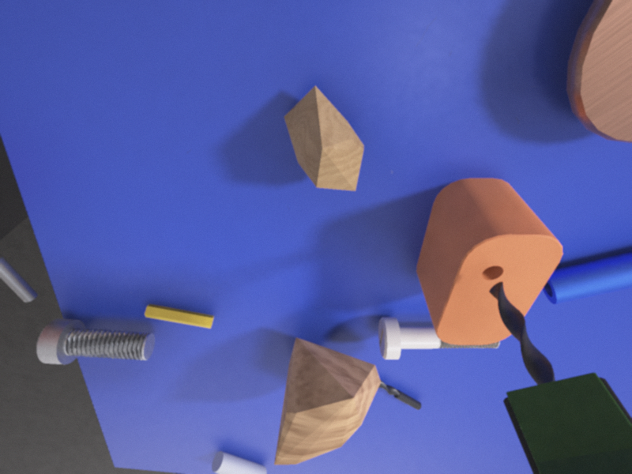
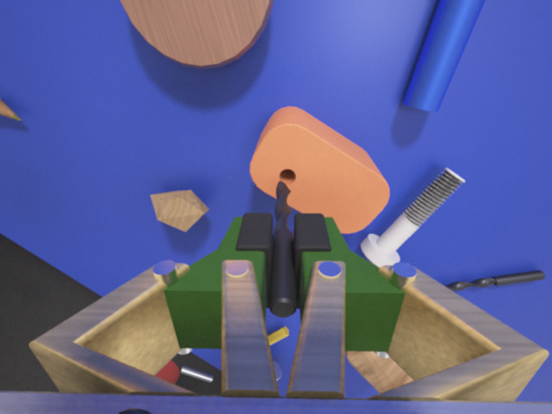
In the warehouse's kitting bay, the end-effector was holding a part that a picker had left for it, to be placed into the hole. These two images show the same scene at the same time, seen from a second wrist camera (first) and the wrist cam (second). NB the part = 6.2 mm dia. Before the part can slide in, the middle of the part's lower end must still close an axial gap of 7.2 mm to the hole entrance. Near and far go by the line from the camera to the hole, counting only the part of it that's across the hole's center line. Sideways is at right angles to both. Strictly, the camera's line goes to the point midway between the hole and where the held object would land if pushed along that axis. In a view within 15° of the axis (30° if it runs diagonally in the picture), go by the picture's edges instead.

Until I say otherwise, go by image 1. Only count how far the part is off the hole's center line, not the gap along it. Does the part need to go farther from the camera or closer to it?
Farther from the camera, by 2 mm.
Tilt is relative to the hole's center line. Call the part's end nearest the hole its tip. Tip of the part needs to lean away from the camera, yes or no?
Yes
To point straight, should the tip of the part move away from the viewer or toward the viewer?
away
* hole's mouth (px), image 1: (492, 273)
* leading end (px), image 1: (496, 287)
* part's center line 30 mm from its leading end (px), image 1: (542, 373)
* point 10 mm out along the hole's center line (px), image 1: (504, 294)
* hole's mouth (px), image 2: (287, 176)
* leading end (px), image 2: (283, 186)
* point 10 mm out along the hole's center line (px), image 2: (287, 186)
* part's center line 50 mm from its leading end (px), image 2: (283, 268)
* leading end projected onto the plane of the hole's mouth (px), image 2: (284, 179)
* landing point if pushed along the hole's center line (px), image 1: (487, 271)
